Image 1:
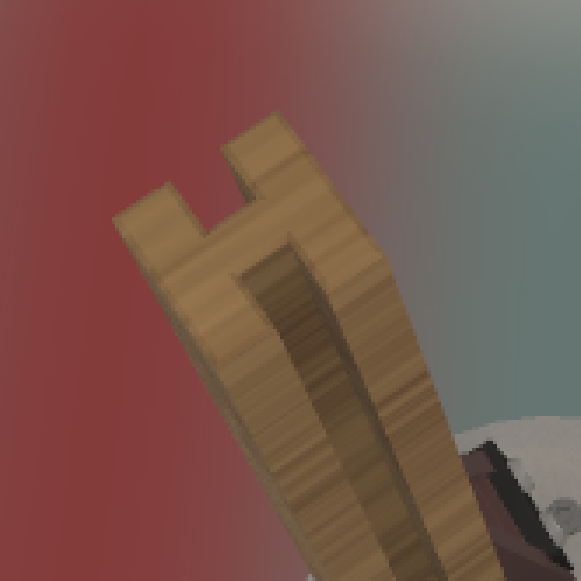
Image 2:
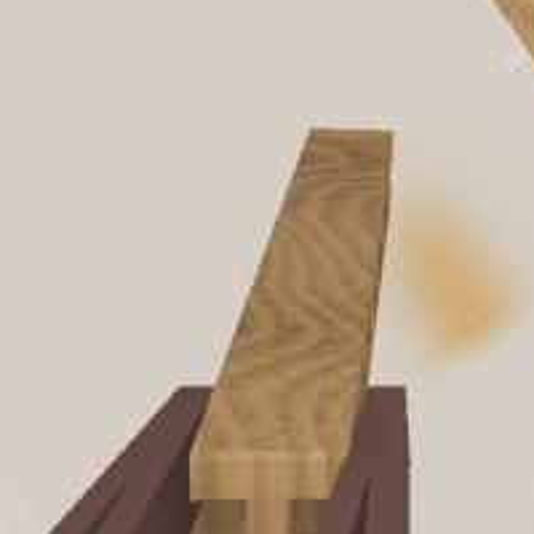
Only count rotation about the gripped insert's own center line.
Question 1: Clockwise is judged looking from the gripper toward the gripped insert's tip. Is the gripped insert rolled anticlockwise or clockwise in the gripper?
clockwise
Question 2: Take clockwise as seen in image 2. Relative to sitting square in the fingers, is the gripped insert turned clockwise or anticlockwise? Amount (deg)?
clockwise, 4.5 degrees
